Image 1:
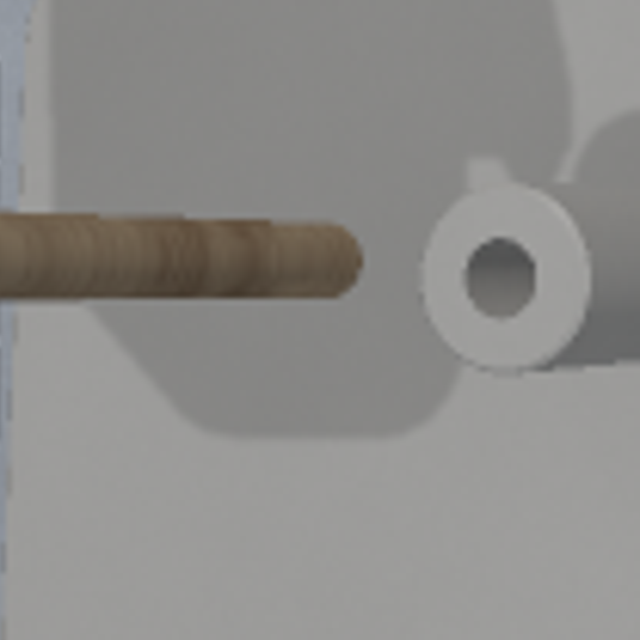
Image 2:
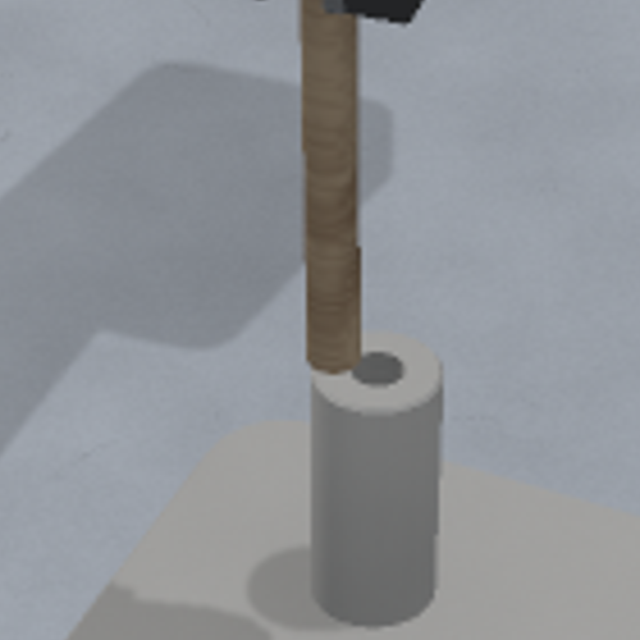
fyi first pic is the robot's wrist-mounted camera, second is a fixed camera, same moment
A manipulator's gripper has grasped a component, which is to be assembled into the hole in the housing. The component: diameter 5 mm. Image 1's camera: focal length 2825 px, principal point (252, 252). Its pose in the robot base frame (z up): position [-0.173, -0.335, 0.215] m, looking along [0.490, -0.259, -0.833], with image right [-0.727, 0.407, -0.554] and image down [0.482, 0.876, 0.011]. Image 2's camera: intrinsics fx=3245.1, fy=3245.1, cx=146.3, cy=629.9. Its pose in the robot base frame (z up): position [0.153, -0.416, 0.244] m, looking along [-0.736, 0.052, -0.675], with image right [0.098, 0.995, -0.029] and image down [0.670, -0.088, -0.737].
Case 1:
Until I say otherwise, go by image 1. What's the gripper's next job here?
Shift the component 0.002 m down in the image and 0.009 m toward the camera. Then guide it straight in.
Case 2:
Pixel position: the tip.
(329, 260)
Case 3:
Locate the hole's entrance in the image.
(500, 278)
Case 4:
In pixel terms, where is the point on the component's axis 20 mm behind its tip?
(151, 258)
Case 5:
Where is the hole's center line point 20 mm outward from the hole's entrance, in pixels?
(341, 284)
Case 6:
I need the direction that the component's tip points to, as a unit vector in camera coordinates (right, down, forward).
[0.55, 0.01, 0.83]
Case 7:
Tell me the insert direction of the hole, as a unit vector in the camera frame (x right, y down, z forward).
[0.55, -0.01, 0.83]
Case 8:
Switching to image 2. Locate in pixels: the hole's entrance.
(377, 369)
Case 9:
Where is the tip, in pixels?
(333, 357)
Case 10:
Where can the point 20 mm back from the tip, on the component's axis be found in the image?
(331, 179)
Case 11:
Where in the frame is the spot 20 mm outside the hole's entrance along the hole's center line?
(381, 198)
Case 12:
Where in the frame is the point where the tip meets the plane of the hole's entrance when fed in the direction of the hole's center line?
(333, 418)
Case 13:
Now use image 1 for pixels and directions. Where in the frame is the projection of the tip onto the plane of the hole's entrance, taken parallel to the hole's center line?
(386, 259)
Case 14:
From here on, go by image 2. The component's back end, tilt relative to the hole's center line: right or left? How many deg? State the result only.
left, 1°
